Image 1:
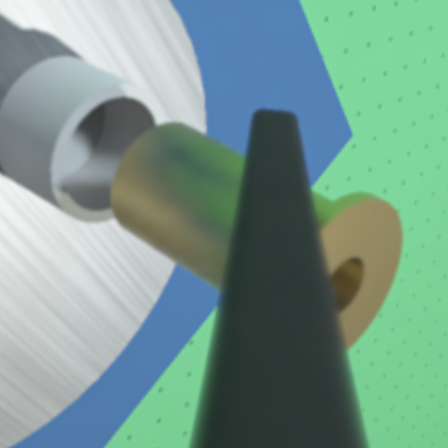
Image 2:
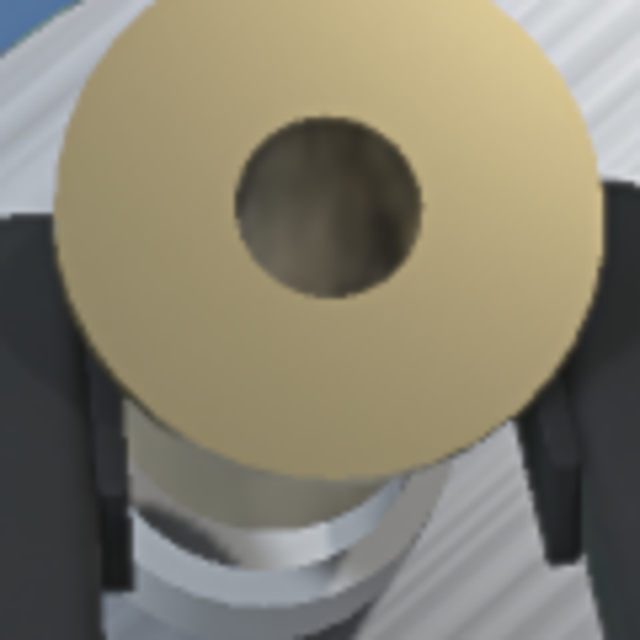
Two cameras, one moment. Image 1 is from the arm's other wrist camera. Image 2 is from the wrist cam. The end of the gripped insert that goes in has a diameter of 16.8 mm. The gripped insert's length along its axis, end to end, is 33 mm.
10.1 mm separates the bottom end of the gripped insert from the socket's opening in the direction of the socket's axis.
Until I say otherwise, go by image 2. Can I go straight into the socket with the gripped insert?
Yes. It's lined up and straight, so slide it straight in.
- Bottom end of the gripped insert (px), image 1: [159, 179]
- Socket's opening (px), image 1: [112, 154]
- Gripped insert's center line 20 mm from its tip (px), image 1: [262, 239]
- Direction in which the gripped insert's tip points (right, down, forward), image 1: [-0.73, -0.40, 0.56]
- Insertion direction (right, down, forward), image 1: [-0.75, -0.37, 0.55]
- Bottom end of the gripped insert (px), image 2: [268, 366]
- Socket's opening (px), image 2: [260, 408]
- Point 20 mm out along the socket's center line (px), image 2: [281, 320]
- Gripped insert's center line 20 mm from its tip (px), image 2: [301, 278]
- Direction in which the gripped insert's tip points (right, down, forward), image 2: [-0.01, 0.27, 0.96]
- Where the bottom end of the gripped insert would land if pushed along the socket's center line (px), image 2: [258, 408]
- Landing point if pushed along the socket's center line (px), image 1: [112, 154]
